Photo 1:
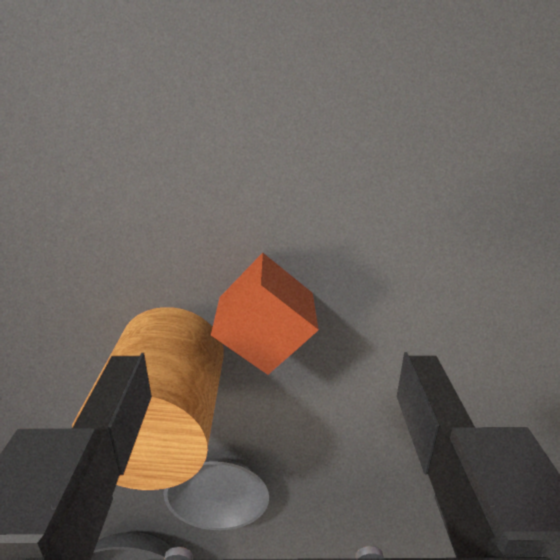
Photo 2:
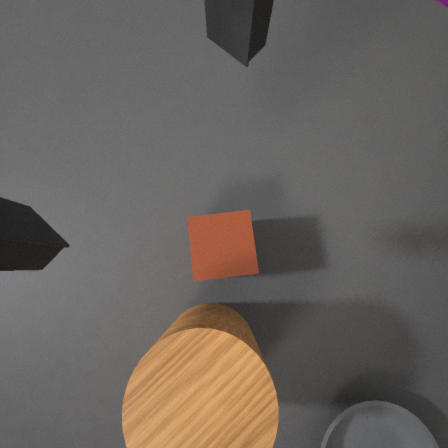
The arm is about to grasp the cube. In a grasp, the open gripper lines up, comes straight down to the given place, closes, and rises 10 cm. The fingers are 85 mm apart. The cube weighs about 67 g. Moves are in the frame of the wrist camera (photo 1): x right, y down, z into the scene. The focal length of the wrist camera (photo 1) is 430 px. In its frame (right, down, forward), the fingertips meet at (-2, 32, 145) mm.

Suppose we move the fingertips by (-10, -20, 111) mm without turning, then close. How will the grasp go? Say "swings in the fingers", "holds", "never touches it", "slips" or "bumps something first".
holds
